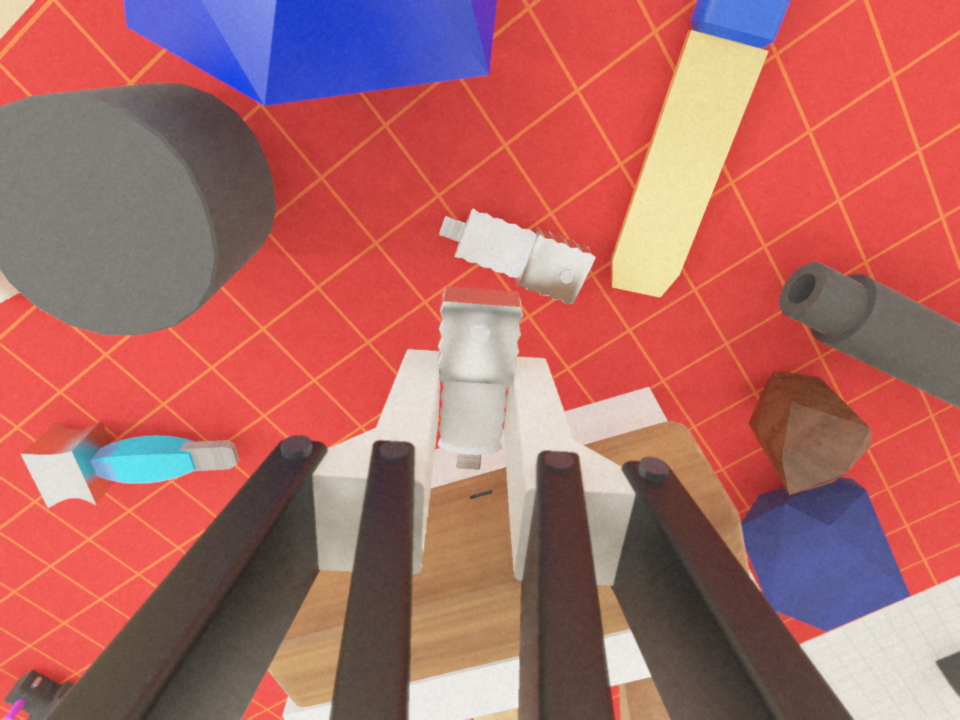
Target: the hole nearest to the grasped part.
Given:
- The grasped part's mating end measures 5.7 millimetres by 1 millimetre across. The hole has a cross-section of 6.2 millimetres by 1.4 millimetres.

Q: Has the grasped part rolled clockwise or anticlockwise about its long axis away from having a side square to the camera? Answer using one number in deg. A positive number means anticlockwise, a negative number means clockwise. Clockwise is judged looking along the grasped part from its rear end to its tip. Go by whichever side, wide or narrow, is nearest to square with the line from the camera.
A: 1.9
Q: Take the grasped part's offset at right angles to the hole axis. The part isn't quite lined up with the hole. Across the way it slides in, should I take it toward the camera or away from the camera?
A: away
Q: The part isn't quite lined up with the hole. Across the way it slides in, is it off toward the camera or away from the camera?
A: toward
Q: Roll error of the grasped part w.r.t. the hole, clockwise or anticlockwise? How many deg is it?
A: clockwise, 1.4 degrees
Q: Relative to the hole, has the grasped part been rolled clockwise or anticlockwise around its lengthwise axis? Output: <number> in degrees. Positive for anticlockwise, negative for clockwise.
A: -1.4
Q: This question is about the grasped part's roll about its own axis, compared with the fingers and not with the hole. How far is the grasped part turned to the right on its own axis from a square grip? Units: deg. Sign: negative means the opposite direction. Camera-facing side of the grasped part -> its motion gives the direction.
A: 0.0
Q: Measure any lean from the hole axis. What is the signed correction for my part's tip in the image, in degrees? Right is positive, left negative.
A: 22.5°
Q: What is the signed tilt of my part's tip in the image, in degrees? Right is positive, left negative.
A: -22.5°
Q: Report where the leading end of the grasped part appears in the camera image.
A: (468, 468)
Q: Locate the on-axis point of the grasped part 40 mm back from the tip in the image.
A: (481, 310)
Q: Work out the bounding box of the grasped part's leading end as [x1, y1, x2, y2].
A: [456, 466, 480, 470]
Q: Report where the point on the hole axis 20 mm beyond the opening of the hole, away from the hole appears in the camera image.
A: (453, 430)
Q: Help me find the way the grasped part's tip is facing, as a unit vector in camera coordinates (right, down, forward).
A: [-0.08, 0.89, 0.45]
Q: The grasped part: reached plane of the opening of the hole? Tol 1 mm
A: no
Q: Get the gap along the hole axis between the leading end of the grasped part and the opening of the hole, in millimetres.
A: 10 mm
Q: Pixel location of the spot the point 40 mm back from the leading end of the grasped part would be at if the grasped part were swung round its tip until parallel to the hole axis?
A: (403, 320)
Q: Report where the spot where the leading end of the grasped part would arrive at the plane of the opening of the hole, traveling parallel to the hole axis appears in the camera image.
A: (482, 499)
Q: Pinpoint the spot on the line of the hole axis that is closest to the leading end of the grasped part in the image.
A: (467, 463)
